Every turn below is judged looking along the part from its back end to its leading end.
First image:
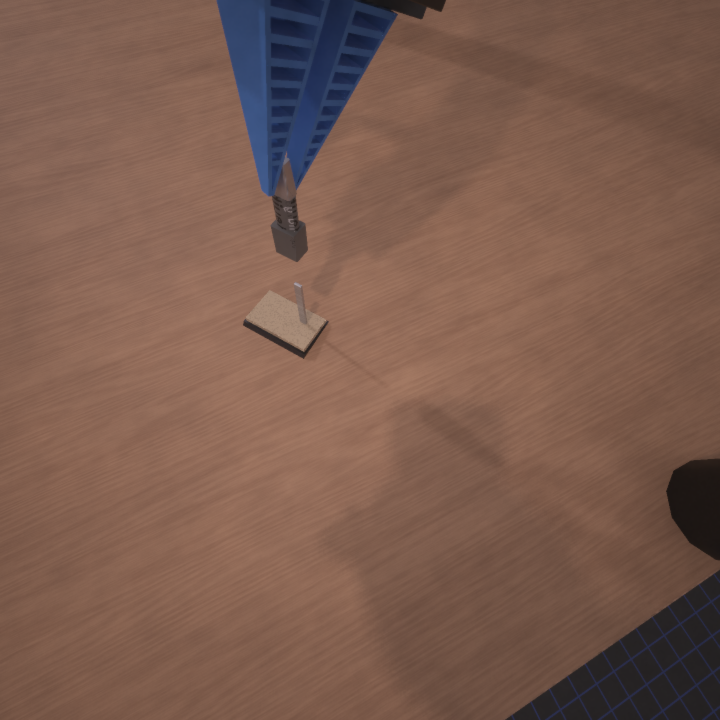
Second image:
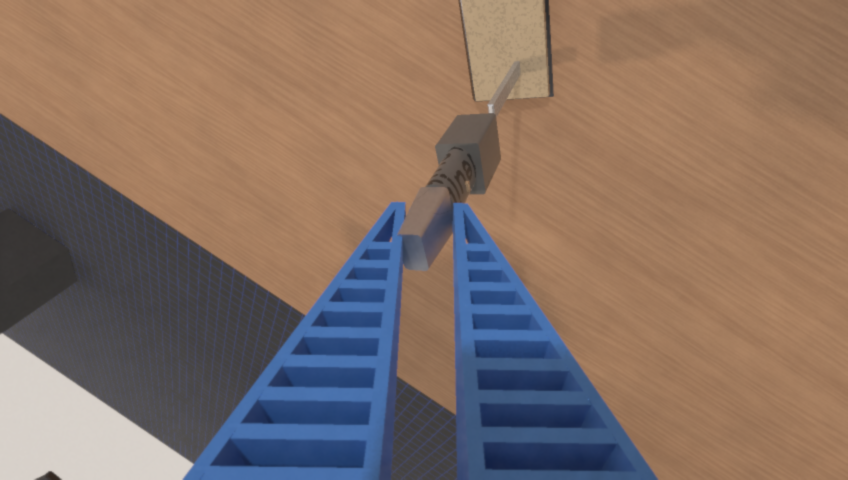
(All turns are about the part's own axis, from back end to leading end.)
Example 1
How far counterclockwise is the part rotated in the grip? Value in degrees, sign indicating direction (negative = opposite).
13
